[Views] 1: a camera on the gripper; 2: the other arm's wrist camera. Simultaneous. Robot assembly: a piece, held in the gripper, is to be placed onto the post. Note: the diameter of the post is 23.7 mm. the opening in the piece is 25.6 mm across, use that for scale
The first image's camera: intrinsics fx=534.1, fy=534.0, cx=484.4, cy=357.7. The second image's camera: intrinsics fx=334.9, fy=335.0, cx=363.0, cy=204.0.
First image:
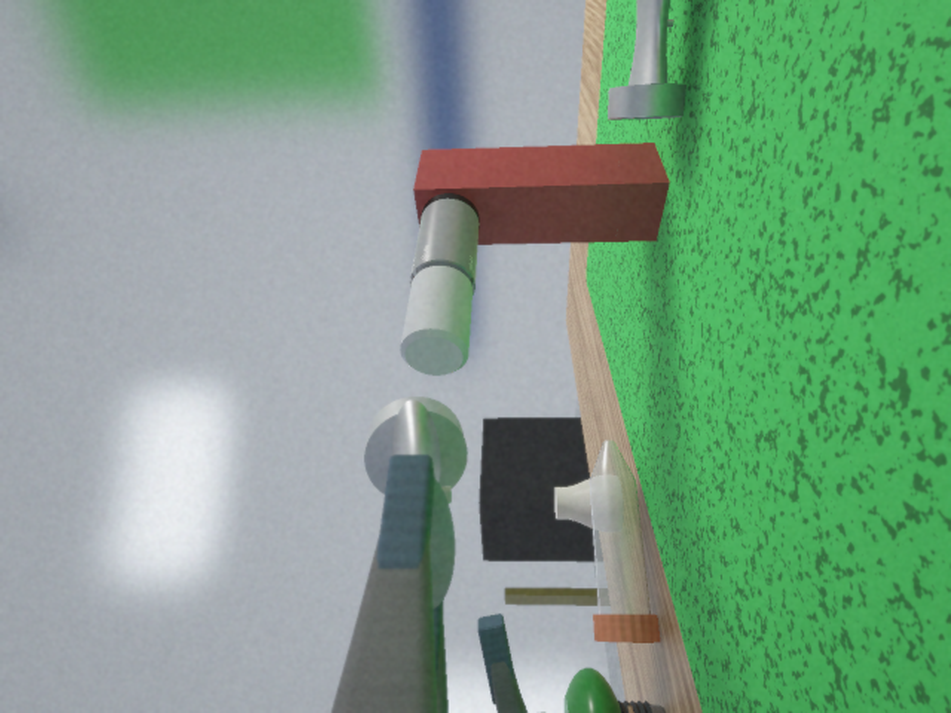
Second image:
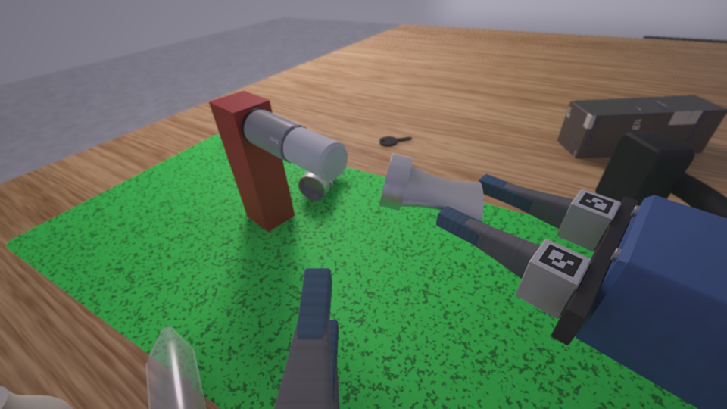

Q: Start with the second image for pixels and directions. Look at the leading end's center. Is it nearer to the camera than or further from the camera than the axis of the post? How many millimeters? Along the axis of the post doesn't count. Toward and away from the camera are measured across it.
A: Further, 0.9 mm
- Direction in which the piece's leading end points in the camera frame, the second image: [-0.97, -0.25, 0.07]
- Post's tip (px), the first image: (434, 357)
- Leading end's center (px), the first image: (415, 441)
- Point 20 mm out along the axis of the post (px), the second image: (360, 174)
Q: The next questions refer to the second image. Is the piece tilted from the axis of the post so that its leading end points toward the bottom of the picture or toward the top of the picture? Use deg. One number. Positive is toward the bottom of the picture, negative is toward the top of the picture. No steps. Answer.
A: 10.6
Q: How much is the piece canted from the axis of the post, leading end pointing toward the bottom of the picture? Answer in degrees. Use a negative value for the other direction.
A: 10.6
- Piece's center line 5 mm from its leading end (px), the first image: (416, 448)
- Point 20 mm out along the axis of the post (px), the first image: (428, 403)
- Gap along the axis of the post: 35.8 mm
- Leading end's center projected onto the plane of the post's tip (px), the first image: (427, 351)
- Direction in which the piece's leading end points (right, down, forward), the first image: [-0.16, -0.28, 0.95]
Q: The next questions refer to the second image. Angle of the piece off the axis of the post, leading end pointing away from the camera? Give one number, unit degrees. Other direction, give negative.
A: -31.5
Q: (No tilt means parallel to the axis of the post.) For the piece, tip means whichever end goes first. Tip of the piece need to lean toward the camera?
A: No
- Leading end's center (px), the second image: (385, 179)
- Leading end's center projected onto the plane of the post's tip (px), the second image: (338, 158)
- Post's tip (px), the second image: (335, 163)
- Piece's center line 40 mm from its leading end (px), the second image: (461, 198)
